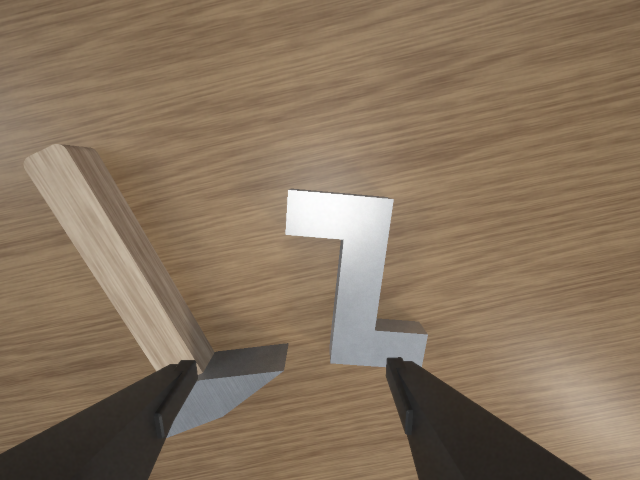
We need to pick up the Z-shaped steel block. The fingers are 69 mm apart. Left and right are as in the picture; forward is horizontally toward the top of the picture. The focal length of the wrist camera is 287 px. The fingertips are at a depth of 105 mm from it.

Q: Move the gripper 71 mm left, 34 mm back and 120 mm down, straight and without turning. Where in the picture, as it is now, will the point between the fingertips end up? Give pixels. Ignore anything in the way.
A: [216, 306]

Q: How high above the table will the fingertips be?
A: -16 mm

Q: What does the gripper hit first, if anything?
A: The hammer

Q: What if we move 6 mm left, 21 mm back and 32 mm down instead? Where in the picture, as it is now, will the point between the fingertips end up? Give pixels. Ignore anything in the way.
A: [285, 362]

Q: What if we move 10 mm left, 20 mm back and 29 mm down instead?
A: [276, 364]
